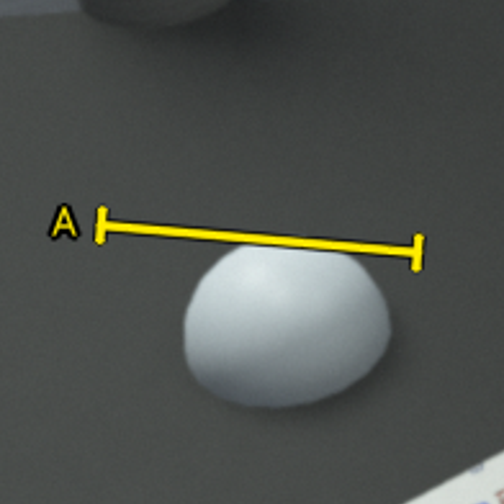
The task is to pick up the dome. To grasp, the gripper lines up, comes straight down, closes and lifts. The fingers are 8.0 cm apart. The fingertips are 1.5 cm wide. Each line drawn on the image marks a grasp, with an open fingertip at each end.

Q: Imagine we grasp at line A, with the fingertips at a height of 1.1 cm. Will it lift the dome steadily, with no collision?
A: No.
